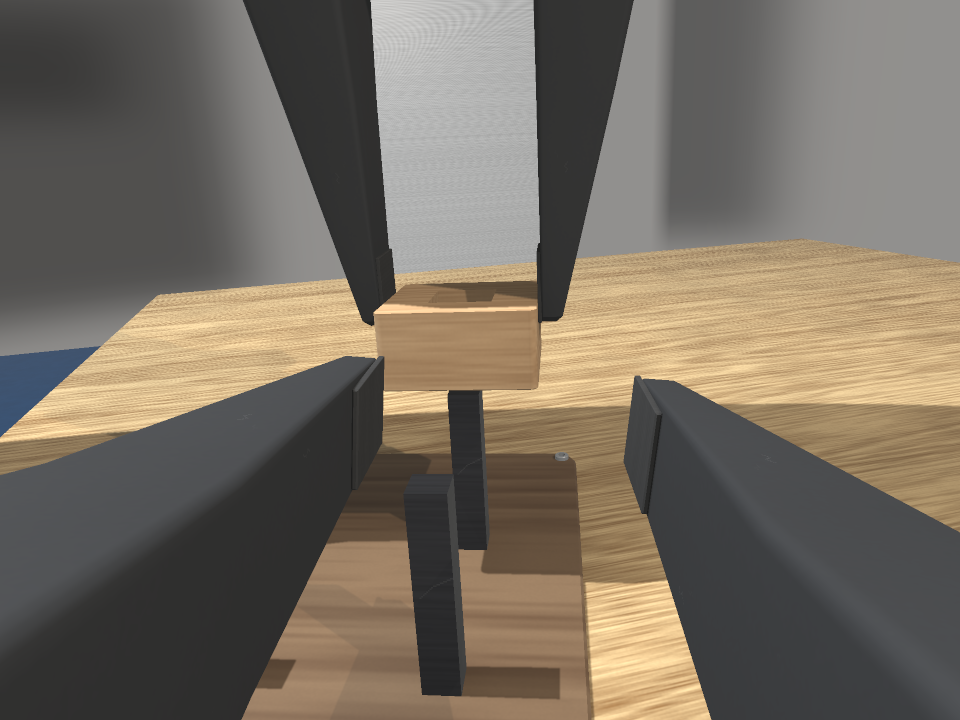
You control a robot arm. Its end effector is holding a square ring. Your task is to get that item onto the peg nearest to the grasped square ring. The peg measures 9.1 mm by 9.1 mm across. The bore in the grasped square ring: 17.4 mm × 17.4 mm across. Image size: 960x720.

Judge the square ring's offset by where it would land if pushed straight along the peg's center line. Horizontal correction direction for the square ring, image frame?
left

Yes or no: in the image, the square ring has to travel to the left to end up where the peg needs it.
Yes

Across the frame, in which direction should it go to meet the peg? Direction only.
left
